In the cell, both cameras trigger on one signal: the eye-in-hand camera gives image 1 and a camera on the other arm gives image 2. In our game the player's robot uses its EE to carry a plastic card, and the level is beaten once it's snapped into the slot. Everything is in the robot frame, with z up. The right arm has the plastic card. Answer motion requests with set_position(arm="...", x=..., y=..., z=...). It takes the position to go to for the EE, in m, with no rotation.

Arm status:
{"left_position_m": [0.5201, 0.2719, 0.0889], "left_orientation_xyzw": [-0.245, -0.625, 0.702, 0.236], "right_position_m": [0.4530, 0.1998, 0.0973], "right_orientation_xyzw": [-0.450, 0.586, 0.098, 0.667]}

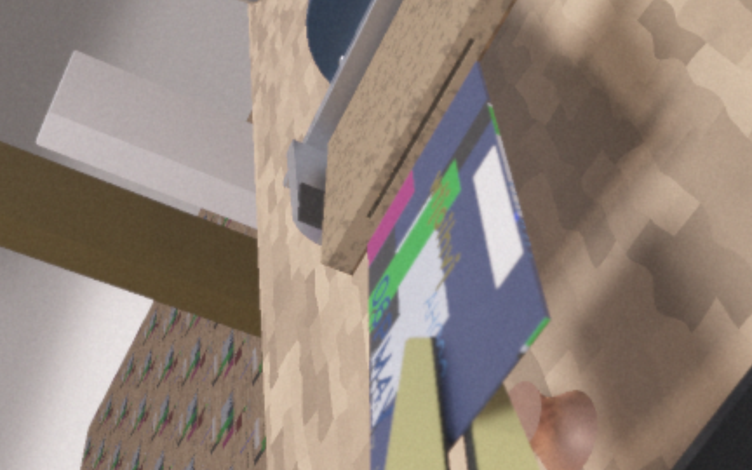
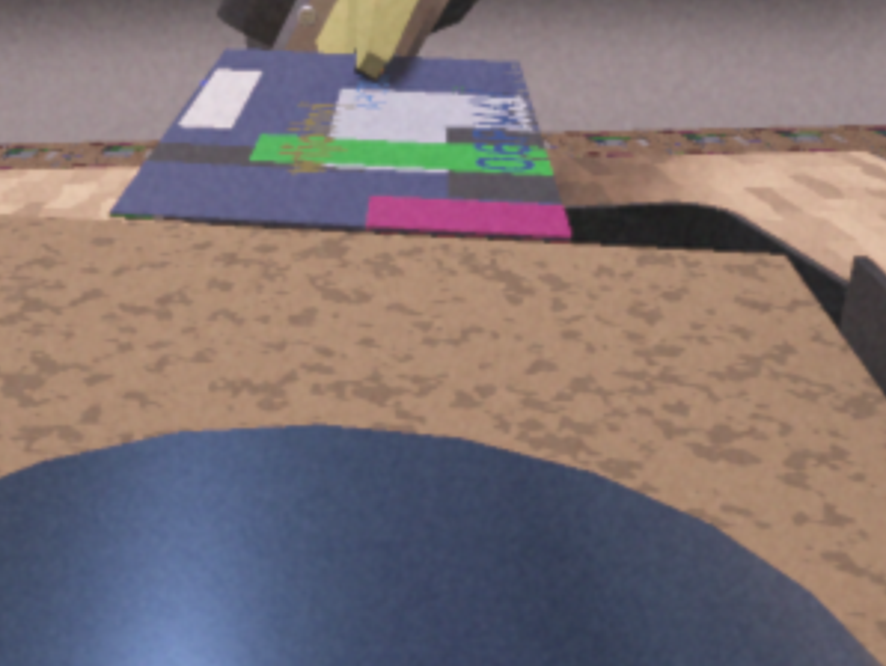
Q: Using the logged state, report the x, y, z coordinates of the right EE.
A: [0.4530, 0.1998, 0.0973]
